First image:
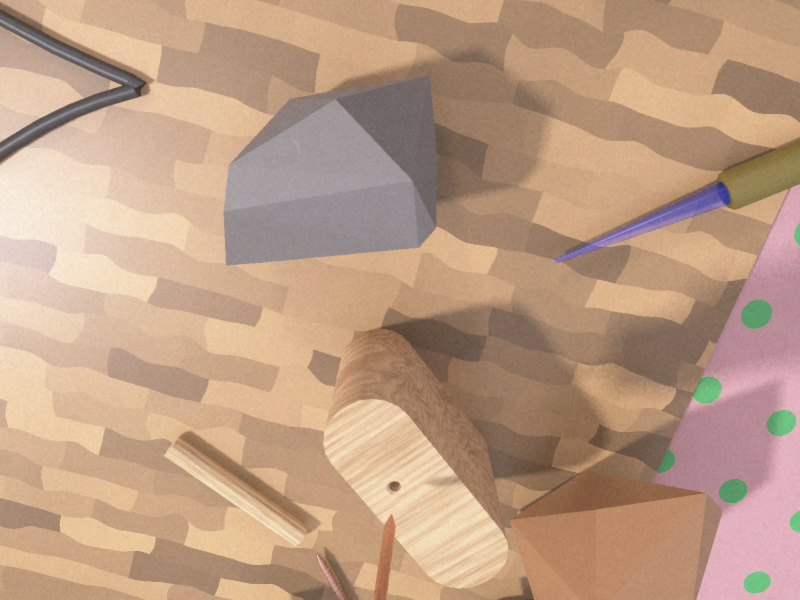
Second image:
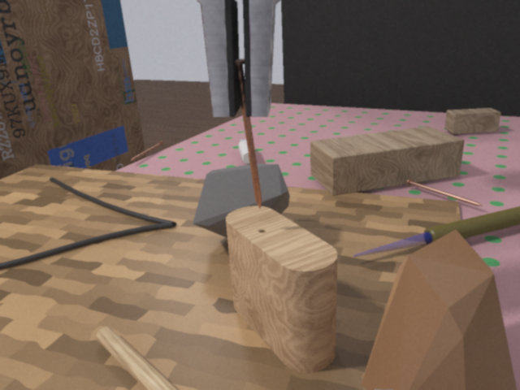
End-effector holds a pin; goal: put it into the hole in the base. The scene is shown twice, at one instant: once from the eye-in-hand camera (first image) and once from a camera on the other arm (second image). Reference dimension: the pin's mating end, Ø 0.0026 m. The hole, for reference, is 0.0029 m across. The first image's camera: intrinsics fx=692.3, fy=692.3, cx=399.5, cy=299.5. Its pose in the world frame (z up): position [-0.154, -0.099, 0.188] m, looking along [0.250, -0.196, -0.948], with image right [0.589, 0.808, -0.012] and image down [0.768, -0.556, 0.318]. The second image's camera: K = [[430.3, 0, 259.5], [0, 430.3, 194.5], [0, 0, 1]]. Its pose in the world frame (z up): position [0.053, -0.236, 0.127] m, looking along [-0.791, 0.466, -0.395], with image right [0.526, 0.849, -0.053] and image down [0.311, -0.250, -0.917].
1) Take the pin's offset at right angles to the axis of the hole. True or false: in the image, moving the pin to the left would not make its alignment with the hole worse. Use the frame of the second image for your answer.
False

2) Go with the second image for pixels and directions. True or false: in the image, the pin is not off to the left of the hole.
False

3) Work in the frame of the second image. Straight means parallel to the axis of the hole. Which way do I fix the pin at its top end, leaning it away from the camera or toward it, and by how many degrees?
Away from the camera, 3.8°

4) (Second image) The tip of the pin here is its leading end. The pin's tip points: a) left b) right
b

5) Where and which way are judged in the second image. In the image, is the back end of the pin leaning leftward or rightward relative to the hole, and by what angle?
Leftward, 4.4°

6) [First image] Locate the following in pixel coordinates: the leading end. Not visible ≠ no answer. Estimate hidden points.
(391, 514)

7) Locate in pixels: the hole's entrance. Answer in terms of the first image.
(394, 487)

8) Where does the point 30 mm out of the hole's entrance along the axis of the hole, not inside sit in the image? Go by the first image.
(392, 574)

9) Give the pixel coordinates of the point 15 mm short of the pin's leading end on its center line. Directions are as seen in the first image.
(384, 563)

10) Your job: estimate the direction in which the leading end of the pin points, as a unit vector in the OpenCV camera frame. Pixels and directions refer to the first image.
[0.08, -0.39, 0.92]

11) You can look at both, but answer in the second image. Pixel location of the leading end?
(260, 208)

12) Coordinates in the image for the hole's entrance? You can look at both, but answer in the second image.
(262, 230)

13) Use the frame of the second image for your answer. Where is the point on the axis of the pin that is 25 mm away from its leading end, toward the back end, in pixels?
(251, 149)

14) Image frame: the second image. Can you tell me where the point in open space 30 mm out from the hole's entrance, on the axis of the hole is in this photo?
(258, 159)

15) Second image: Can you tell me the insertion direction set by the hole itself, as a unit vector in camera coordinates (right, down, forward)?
[0.05, 0.92, 0.40]

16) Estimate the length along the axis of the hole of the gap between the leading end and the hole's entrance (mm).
10.0

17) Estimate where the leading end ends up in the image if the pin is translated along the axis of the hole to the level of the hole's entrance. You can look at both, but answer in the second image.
(261, 230)

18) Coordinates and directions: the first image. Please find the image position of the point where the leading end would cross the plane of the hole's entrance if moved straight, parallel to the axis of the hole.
(392, 489)

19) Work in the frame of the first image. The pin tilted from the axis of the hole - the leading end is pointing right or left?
Right

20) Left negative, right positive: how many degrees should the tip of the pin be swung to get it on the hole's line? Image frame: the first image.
-3.9°
